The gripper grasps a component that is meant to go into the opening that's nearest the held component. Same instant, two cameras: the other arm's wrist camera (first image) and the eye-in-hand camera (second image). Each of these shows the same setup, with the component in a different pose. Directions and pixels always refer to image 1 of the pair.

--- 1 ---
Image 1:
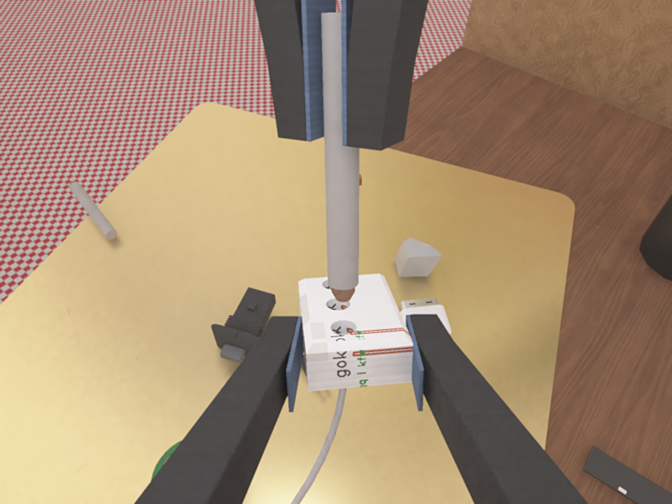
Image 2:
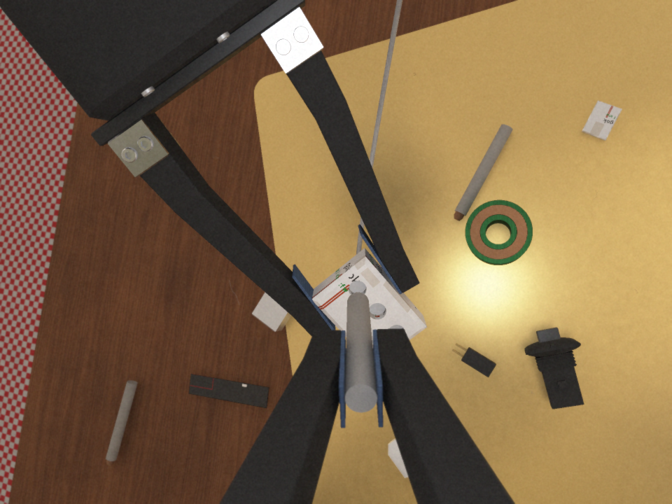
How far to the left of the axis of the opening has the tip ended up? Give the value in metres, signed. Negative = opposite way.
0.000
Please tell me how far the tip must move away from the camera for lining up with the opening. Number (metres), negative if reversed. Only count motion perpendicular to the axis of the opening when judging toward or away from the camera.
0.000
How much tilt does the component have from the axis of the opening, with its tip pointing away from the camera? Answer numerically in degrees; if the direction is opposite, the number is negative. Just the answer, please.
0
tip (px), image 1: (343, 298)
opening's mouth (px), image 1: (343, 327)
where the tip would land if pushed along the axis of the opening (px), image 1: (343, 327)
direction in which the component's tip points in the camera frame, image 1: [0.01, 0.91, 0.42]

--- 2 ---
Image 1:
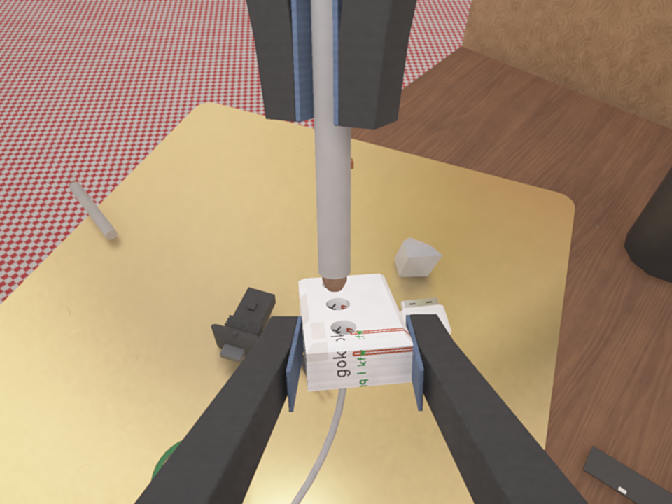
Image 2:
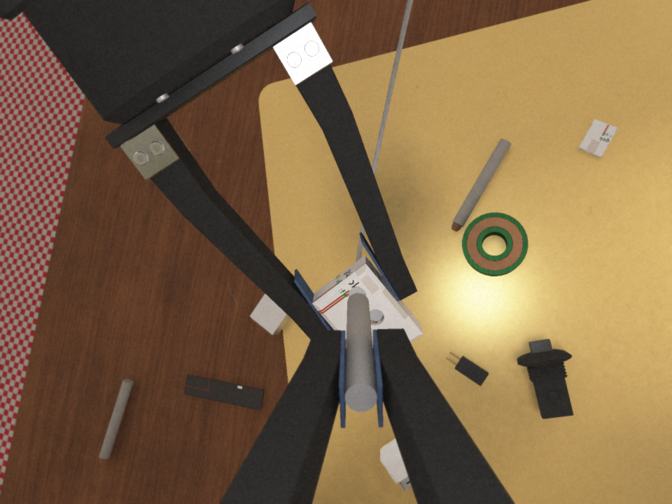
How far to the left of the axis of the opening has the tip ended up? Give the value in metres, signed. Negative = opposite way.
+0.002
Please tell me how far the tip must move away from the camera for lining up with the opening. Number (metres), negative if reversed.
+0.004
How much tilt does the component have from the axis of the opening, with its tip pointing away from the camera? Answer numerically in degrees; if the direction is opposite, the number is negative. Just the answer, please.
0
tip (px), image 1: (334, 288)
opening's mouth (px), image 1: (343, 327)
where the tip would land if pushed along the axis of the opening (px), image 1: (335, 334)
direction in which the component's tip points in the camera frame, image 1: [0.01, 0.91, 0.42]

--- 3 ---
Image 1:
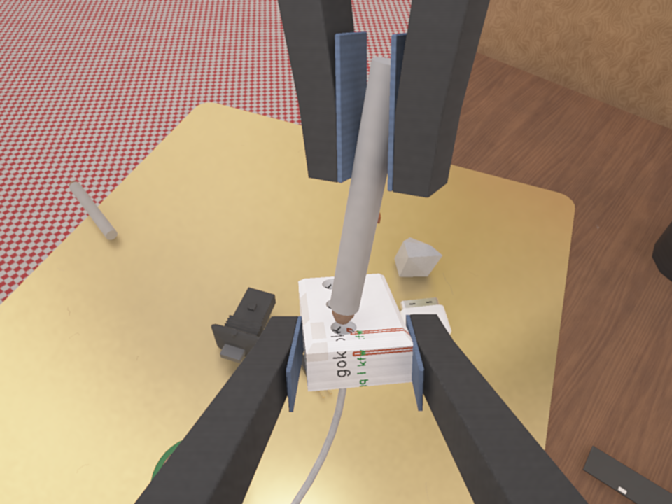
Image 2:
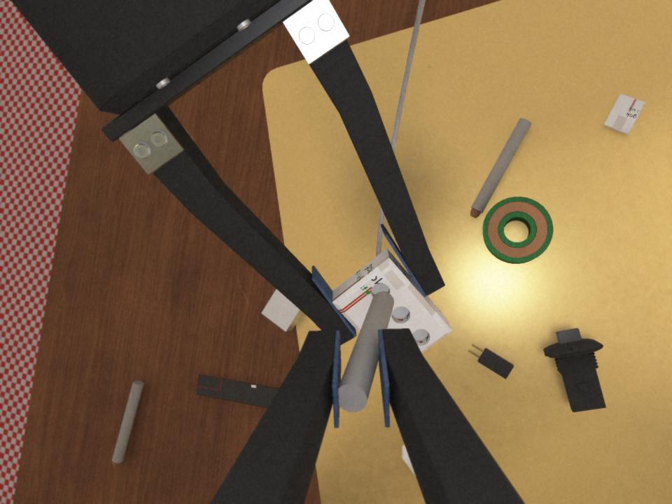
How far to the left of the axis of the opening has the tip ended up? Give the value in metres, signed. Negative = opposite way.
+0.001
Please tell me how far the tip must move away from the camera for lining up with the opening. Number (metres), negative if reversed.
-0.002
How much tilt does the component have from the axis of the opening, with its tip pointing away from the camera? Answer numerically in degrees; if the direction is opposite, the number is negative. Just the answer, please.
+6
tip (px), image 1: (341, 320)
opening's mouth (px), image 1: (343, 327)
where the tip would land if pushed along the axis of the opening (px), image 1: (341, 322)
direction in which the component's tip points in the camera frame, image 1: [-0.14, 0.85, 0.51]
